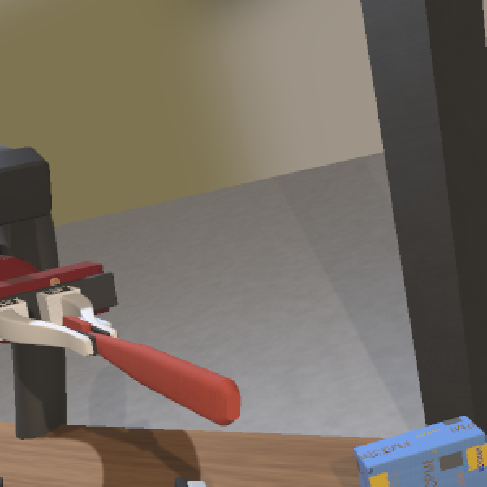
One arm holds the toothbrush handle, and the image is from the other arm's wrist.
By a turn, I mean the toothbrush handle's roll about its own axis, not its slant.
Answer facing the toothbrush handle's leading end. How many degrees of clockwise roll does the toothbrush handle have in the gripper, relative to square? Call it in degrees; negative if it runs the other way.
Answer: 9
